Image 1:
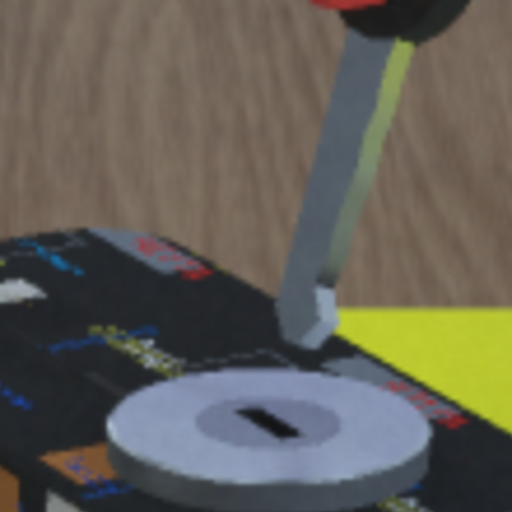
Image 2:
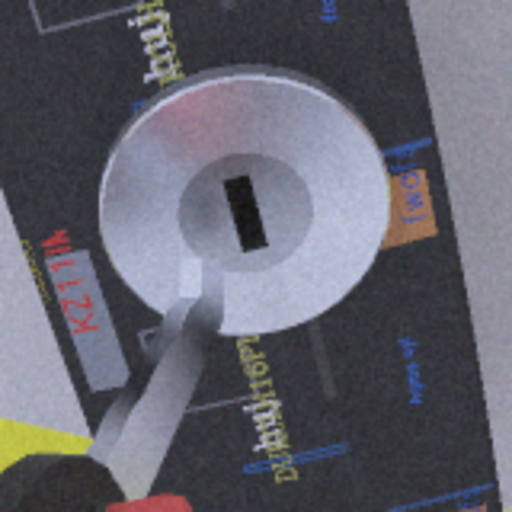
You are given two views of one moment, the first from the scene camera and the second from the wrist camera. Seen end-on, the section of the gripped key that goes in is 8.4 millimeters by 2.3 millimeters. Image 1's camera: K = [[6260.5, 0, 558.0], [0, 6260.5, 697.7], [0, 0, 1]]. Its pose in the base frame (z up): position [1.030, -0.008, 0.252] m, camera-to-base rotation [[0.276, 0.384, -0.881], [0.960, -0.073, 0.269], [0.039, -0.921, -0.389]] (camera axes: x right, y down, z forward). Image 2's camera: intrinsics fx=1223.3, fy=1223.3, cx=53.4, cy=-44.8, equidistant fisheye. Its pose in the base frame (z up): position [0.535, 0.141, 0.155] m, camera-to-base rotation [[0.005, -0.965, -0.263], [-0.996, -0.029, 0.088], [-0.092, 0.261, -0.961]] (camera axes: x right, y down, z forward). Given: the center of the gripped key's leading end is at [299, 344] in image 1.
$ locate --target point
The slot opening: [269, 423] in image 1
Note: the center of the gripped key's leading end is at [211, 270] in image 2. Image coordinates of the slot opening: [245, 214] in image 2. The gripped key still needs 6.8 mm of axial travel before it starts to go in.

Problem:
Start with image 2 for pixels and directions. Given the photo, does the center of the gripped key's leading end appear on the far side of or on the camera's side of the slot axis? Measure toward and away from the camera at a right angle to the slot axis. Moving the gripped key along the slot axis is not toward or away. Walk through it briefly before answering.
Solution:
Image 2: tip at [211, 270], slot at [245, 214]
Image 1: tip at [299, 344], slot at [269, 423]
Let g be the gap along the axis, d the offset away from image 2's camera, and s the offset to the right in image 2
s ≈ -4.0 mm
In image 2 it looks 5.3 mm out along the axis: 0.46 g + 0.89 d + 0.03 s = 5.3
In image 1 it looks 7.7 mm out along the axis: 0.94 g + 0.32 d - 0.13 s = 7.7
Solving: g = 6.8 mm, d = 2.6 mm
=> far side

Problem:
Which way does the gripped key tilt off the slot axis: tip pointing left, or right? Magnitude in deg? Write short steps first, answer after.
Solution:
Tip at [211, 270]
20 mm back along its center line: [147, 407]
If it were straight, that would be at [216, 381]
The difference has a component of 71.7 px left
At about 11.25 px/mm, that's 71.7 / 11.25 = 6.4 mm
Its rear end leans asin(6.4 / 20) = 19° that way, so its tip points right
=> 19° right

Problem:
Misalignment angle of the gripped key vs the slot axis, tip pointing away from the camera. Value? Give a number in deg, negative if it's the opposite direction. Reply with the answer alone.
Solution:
-10

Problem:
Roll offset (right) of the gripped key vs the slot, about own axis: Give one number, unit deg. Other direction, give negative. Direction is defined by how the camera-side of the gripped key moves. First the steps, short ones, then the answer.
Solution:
Across its tip, its midline runs from [200, 270] to [221, 269]
Matched to the slot, that would run from [200, 270] to [221, 269]
So it's rolled about 0°
=> 0

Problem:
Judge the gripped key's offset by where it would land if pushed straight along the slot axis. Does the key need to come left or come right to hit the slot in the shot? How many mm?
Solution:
Right, 4.0 mm
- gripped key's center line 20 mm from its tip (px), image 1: [352, 145]
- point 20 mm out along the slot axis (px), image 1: [273, 228]
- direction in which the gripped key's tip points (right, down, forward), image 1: [-0.26, 0.96, 0.10]
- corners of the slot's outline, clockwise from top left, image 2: [222, 180], [249, 173], [268, 246], [242, 253]
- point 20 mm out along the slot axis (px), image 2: [256, 313]
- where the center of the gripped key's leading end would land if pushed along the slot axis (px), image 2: [209, 238]
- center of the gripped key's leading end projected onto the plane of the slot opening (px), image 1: [298, 410]
